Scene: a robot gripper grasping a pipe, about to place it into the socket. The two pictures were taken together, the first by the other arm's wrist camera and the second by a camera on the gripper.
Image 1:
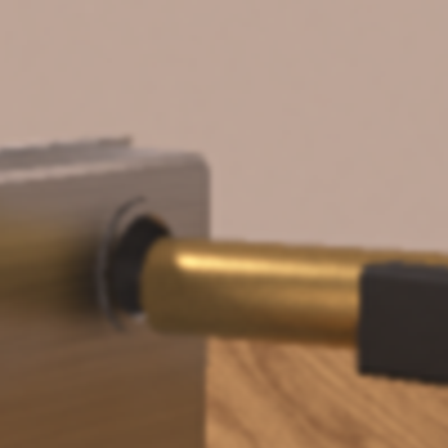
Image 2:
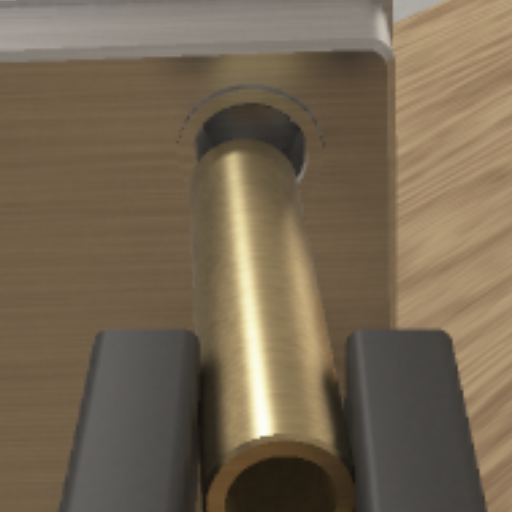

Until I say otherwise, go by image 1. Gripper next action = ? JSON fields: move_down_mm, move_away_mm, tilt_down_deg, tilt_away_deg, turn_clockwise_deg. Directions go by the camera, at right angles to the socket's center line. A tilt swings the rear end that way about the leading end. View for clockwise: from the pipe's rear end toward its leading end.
{"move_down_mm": -2.3, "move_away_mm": 0.5, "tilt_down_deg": 2, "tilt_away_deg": -4, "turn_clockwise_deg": 0}
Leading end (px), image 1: (166, 285)
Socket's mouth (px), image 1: (144, 266)
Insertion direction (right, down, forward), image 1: [-0.84, -0.04, 0.54]
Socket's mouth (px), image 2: (250, 155)
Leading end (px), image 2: (243, 187)
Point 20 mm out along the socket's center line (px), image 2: (247, 243)
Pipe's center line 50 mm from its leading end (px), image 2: (277, 469)
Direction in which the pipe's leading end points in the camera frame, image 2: [-0.08, -0.31, 0.95]
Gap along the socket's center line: 4 mm
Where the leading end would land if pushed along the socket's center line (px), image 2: (243, 170)
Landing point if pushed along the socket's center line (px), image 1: (140, 282)
